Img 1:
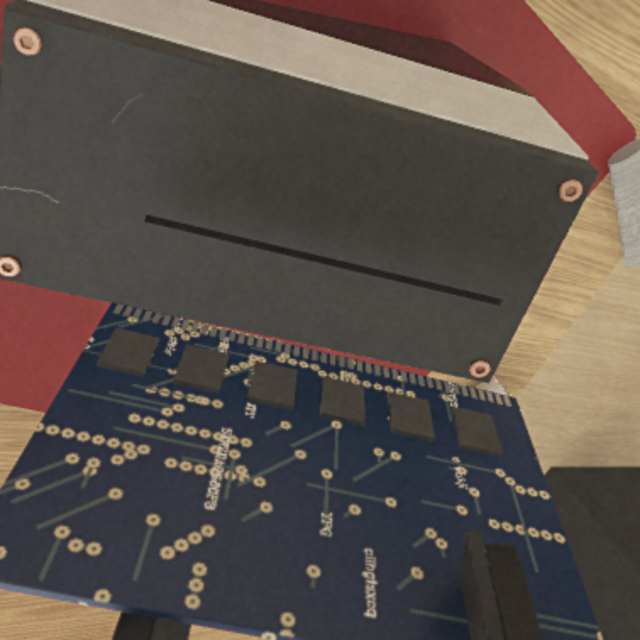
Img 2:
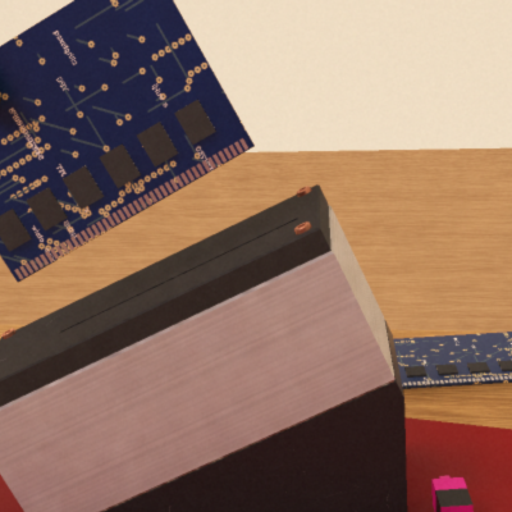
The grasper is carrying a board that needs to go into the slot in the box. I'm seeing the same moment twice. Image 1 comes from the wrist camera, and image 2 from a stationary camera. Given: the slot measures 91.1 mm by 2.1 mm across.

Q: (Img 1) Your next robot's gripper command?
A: Swing the board's rear end 2 degrees to the right and 4 degrees further from the camera, pivoting on its leading end. Shift the board 3.5 mm to the right and 7.5 mm nearer to the camera. Then guide it straight in.

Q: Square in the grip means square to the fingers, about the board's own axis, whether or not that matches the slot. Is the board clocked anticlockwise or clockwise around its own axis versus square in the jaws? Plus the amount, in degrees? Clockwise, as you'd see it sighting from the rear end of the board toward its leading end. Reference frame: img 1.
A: 16 degrees clockwise
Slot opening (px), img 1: (331, 262)
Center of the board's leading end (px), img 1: (320, 353)
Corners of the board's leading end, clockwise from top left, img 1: (122, 303), (506, 394), (503, 400), (121, 310)
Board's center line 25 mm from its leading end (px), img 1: (316, 433)
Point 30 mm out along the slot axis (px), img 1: (335, 338)
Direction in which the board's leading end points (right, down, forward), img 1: [0.00, -0.42, 0.91]
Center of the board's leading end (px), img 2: (134, 215)
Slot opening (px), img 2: (176, 276)
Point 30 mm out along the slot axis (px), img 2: (133, 196)
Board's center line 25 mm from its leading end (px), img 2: (92, 146)
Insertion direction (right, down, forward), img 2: [0.43, 0.82, 0.37]
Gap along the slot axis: 25.6 mm
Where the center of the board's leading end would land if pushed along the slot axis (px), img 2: (171, 284)
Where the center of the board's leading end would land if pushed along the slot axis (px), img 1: (318, 288)

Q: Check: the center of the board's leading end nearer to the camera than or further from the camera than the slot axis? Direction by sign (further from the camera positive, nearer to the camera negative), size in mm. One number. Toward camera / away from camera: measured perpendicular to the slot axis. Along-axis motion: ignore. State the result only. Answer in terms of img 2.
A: -7.8

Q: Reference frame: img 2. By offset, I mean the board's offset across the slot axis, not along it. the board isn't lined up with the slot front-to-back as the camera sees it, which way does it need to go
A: back, away from the camera
